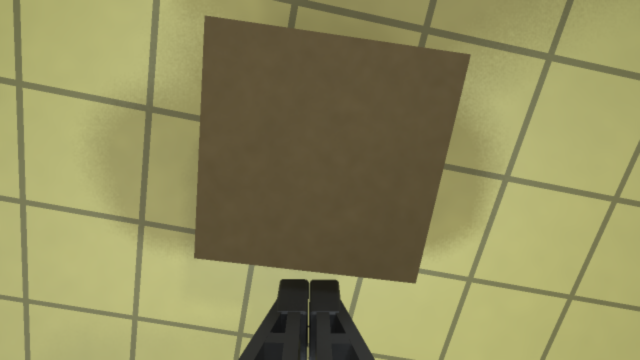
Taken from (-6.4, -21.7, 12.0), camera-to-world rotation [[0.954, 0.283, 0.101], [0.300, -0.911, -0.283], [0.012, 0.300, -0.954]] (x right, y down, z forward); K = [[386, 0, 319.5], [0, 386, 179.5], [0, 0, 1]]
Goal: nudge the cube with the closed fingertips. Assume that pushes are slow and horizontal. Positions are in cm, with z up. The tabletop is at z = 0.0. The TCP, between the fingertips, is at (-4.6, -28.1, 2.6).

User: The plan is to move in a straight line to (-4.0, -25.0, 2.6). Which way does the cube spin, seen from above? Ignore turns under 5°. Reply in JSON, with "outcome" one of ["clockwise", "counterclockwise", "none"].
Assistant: {"outcome": "counterclockwise"}

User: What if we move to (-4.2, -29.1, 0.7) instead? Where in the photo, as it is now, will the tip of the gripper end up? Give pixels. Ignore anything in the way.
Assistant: (311, 296)

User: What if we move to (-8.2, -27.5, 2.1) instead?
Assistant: (194, 241)

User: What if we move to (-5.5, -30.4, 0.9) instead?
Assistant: (264, 321)
